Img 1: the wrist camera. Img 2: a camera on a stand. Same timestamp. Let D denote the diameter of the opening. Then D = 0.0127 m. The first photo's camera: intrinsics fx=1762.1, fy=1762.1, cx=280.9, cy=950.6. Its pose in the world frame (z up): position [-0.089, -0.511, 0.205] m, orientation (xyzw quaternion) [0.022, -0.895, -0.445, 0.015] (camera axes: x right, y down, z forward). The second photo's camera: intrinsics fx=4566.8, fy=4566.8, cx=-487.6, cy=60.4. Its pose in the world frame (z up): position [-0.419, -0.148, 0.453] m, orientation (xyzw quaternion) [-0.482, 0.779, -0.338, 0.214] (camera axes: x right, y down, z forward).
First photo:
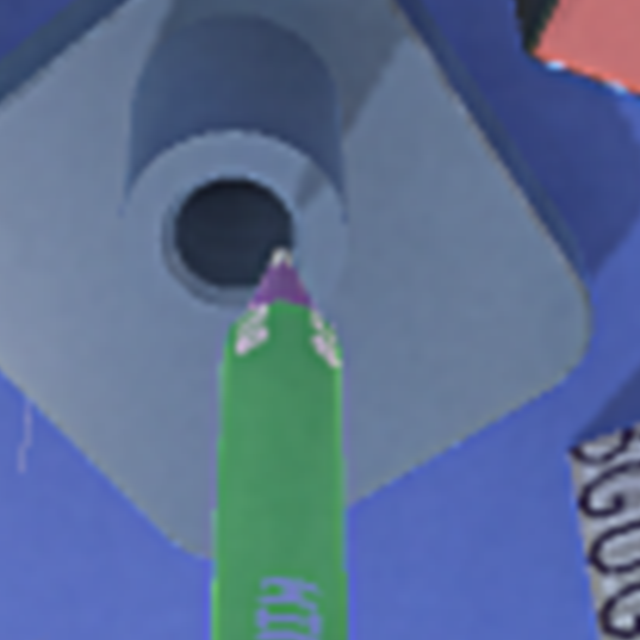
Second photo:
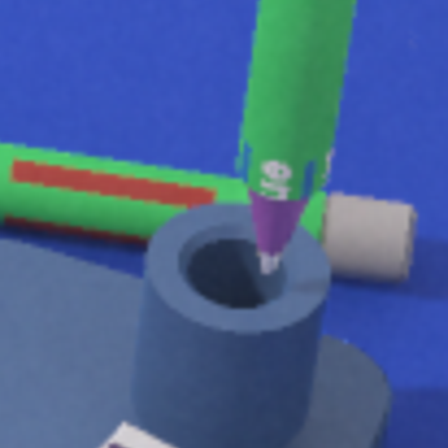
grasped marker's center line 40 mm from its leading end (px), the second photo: (302, 35)
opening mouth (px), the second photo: (238, 266)
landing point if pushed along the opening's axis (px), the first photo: (282, 236)
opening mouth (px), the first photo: (234, 242)
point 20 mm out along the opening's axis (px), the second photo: (254, 153)
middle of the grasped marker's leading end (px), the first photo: (282, 253)
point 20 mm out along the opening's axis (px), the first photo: (232, 357)
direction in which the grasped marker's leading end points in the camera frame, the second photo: [0.00, 0.75, 0.67]
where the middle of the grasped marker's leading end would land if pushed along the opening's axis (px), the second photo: (264, 288)
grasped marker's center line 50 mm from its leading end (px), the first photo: (279, 578)
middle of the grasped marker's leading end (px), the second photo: (267, 271)
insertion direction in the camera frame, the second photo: [0.01, 0.73, 0.68]
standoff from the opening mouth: 3.1 mm
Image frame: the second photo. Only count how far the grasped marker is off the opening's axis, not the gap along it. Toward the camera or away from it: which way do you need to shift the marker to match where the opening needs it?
Away
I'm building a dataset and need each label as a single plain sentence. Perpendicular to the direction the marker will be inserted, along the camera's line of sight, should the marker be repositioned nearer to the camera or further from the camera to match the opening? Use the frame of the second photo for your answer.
It should be repositioned further from the camera.
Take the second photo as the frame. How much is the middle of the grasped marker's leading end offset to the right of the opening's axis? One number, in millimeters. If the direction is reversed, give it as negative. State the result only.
+3.7
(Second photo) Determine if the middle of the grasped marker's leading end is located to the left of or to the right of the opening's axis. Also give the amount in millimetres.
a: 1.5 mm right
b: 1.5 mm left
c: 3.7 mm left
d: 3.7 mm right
d
